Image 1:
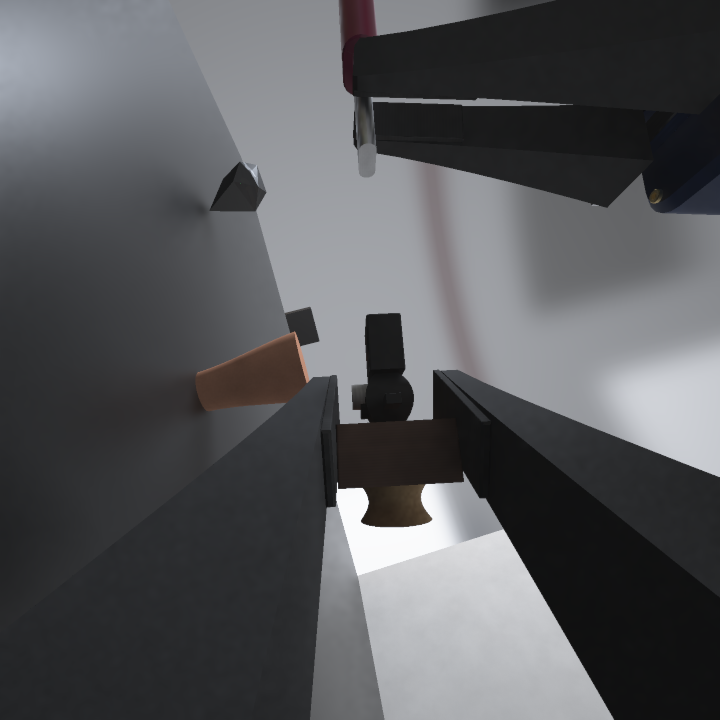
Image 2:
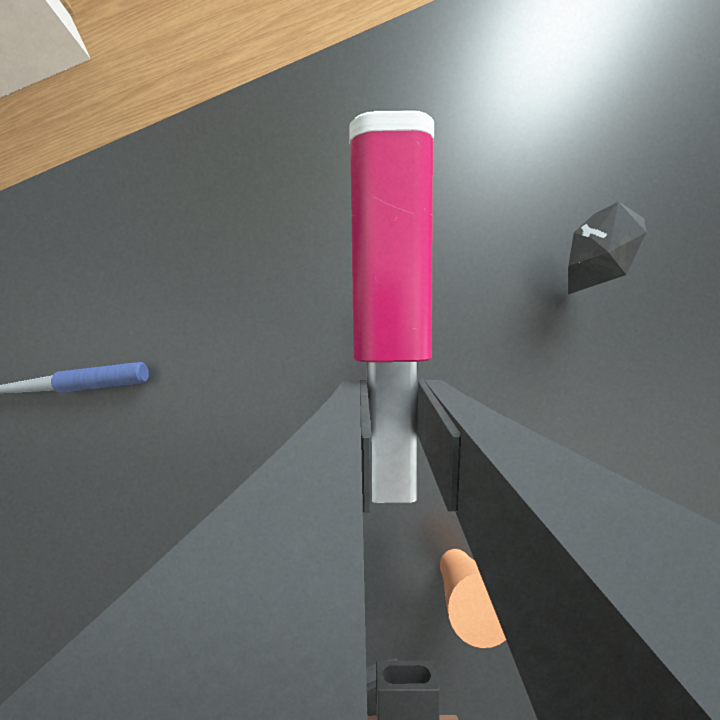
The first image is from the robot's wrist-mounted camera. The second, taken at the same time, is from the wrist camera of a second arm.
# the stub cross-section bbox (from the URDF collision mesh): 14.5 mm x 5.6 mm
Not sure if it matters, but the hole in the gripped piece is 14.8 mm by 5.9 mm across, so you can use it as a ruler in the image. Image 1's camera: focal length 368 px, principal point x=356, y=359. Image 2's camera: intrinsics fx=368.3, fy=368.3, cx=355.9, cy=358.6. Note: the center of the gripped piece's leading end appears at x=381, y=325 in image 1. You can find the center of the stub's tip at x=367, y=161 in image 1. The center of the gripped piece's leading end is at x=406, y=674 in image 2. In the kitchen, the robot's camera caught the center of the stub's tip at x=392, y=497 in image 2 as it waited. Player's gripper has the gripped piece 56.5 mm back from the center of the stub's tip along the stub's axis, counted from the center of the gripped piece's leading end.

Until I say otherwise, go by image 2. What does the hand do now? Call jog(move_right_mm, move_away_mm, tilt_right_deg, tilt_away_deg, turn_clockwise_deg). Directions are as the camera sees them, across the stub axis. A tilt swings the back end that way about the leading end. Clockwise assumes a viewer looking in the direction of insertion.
jog(-4.1, 0.4, 0, 0, 0)
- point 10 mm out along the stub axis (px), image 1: x=369, y=186
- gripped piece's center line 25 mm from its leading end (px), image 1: x=387, y=407
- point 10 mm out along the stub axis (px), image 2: x=392, y=530
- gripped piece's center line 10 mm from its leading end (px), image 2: x=406, y=703
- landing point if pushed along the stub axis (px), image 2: x=406, y=499
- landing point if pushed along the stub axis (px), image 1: x=369, y=170

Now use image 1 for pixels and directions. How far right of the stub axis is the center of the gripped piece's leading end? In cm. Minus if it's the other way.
0.05

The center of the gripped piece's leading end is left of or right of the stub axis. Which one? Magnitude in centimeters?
0.05 cm right
